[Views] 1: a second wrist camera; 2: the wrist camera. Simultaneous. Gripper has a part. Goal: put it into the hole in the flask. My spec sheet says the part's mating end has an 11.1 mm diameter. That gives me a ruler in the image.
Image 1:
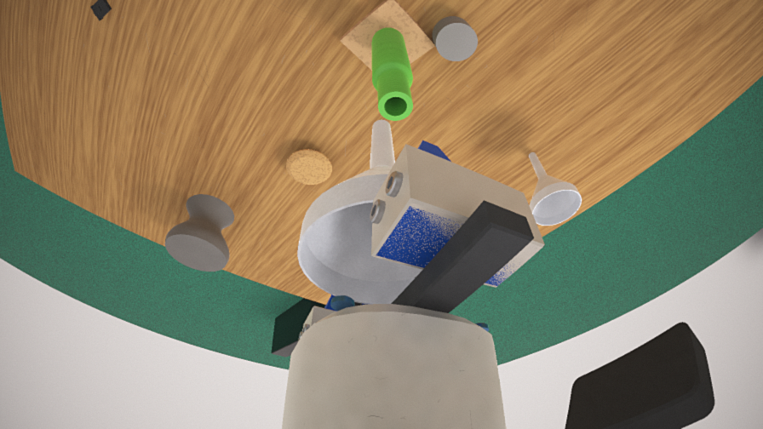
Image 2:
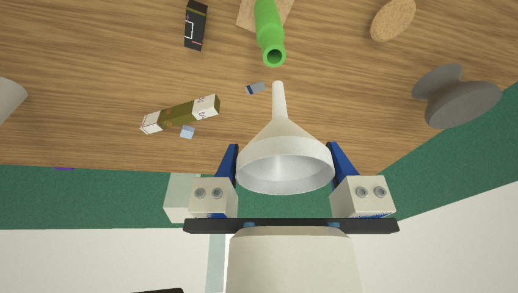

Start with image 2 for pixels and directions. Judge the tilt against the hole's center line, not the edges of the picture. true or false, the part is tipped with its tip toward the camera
true

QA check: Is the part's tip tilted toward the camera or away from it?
The tip is tilted 1.5° toward the camera.

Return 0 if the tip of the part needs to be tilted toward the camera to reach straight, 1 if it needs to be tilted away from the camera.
1

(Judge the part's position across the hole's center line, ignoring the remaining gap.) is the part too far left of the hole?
yes

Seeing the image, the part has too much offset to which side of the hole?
The left

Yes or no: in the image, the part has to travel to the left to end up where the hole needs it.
No

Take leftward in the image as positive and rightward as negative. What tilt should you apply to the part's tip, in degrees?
4.3°

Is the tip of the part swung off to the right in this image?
Yes.

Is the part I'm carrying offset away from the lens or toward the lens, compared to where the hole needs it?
It's offset away from the lens.
